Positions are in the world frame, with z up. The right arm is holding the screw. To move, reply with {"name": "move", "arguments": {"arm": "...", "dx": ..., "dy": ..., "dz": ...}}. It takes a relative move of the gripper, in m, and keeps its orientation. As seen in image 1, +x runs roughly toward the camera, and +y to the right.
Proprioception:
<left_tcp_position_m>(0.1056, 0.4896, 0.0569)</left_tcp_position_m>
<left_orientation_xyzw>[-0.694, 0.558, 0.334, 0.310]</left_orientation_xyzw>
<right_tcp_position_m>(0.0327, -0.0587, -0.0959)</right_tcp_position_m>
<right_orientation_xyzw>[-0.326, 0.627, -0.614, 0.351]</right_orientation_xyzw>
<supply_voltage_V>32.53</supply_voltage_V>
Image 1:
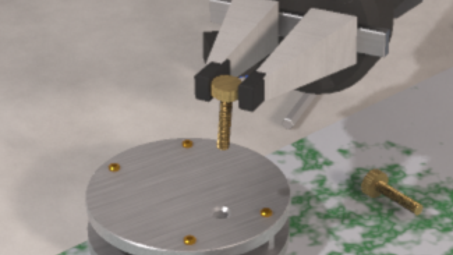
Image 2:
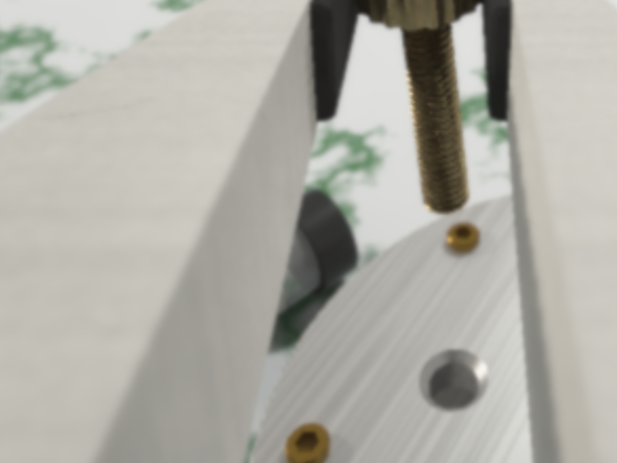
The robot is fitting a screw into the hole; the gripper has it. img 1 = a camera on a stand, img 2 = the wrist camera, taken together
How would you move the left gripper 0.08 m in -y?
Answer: {"name": "move", "arguments": {"arm": "left", "dx": 0.0000, "dy": -0.0800, "dz": 0.0000}}
